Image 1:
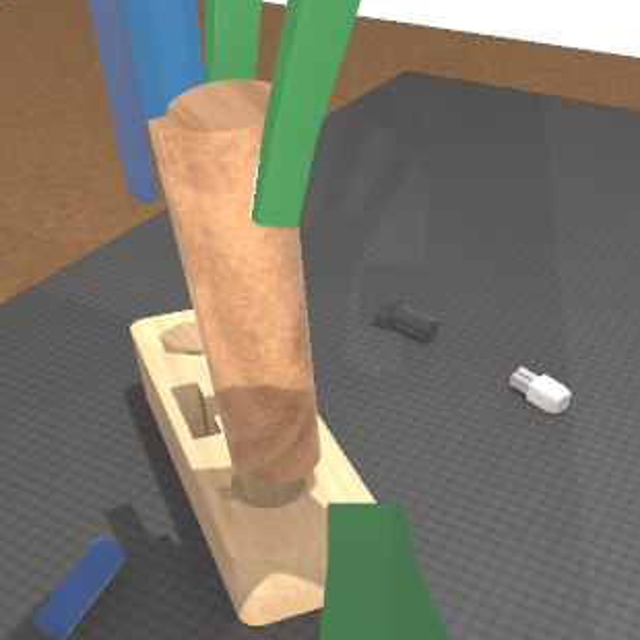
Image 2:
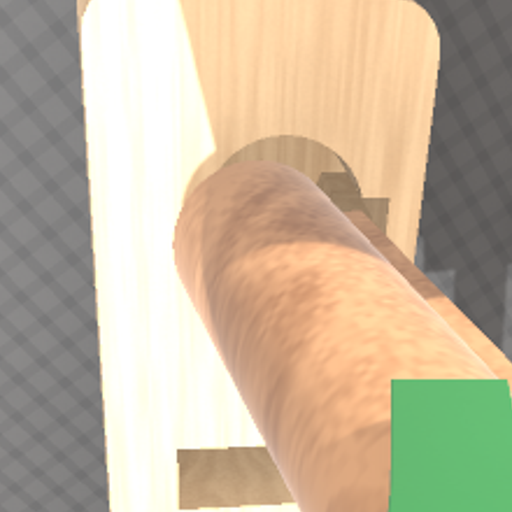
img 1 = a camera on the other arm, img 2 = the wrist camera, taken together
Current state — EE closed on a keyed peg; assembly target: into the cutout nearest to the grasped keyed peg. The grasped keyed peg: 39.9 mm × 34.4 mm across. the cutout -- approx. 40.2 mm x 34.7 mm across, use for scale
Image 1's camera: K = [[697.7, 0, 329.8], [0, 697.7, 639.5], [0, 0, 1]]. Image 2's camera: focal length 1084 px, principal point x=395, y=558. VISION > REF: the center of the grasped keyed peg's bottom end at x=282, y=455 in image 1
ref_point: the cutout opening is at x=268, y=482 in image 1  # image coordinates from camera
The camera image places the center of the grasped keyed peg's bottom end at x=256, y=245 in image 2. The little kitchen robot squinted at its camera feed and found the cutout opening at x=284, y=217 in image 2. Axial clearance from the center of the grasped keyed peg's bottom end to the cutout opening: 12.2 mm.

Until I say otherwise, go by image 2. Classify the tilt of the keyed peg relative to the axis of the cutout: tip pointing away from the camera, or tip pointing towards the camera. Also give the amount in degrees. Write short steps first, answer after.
Tip at x=256, y=245
50 mm back along its center line: x=328, y=347
If it were straight, that would be at x=300, y=363
The difference has a component of 3.3 px towards the camera
At about 5.16 px/mm, that's 3.3 / 5.16 = 0.6 mm
Its tail end leans asin(0.6 / 50) = 1° that way, so its tip points away from the camera
Answer: away, 1°
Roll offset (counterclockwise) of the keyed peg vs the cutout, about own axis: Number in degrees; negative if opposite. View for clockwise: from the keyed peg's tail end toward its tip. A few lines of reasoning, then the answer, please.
Across its tip, its midline runs from x=159, y=259 to x=348, y=232
Matched to the cutout, that would run from x=158, y=248 to x=348, y=242
So it's rolled about 6° counterclockwise
Answer: 6
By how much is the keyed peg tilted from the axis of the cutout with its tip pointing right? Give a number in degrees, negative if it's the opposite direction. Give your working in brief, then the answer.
Tip at x=256, y=245
50 mm back along its center line: x=328, y=347
If it were straight, that would be at x=300, y=363
The difference has a component of 32.2 px right
At about 5.85 px/mm, that's 32.2 / 5.85 = 5.5 mm
Its tail end leans asin(5.5 / 50) = 6° that way, so its tip points left
Answer: -6
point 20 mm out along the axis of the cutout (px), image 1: x=265, y=446
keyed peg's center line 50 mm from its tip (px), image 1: x=267, y=357
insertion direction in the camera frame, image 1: [0.00, 0.61, 0.80]
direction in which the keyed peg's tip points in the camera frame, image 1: [0.06, 0.53, 0.84]
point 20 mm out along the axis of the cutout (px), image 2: x=301, y=255
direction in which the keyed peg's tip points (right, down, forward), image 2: [-0.34, -0.56, 0.75]
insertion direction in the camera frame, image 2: [-0.25, -0.62, 0.75]
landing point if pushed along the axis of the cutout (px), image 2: x=247, y=222
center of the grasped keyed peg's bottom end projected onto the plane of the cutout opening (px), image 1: x=284, y=476
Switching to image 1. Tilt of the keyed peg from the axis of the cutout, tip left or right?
right
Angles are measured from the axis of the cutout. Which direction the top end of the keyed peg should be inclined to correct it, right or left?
It should be inclined to the right.
